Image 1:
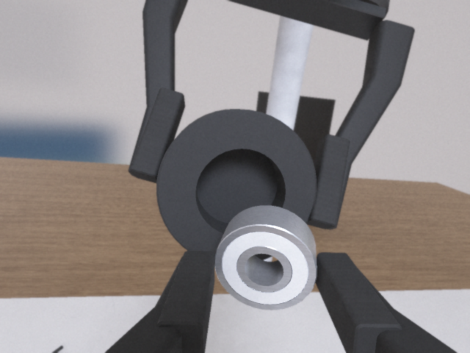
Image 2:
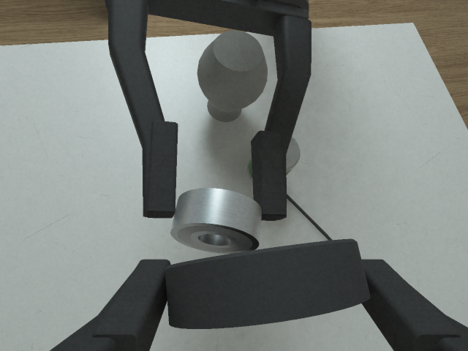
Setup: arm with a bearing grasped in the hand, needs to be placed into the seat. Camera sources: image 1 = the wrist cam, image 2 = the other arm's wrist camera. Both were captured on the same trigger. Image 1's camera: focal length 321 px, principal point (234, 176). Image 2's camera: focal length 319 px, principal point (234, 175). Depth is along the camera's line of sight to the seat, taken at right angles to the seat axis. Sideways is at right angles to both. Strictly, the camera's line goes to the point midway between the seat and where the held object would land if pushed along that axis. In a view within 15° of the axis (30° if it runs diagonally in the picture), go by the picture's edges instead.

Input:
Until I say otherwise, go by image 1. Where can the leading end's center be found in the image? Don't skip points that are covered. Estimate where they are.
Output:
(268, 246)
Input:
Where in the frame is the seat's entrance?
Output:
(241, 193)
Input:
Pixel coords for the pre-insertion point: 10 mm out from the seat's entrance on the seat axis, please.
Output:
(244, 201)
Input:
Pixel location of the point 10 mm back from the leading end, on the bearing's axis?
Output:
(265, 263)
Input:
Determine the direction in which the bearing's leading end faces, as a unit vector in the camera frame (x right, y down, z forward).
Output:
[0.20, -0.36, 0.91]
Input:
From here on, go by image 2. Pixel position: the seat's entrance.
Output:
(256, 254)
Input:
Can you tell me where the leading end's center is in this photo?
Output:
(214, 240)
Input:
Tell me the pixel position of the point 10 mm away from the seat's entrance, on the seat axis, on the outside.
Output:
(251, 223)
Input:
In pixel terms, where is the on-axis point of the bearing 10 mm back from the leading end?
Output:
(218, 215)
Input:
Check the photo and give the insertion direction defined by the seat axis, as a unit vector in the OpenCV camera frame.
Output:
[0.14, 0.95, -0.28]
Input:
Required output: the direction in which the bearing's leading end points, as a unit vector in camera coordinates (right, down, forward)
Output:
[-0.12, 0.86, -0.50]
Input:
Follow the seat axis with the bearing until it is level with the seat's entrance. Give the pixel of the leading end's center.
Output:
(217, 261)
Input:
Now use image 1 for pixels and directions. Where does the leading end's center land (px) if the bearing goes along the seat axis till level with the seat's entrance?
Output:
(264, 238)
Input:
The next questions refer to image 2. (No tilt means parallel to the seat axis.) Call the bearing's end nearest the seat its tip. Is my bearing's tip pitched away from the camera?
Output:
No.
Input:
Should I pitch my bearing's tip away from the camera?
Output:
Yes.
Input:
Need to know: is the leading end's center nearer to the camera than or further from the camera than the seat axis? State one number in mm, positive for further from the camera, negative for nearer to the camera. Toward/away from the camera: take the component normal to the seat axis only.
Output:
15
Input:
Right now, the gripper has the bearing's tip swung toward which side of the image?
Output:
Left
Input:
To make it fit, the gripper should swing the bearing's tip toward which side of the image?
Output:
Right
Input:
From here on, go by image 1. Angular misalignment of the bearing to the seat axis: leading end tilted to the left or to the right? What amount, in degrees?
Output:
20° right
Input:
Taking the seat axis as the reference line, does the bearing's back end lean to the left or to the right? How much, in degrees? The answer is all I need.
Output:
20° left
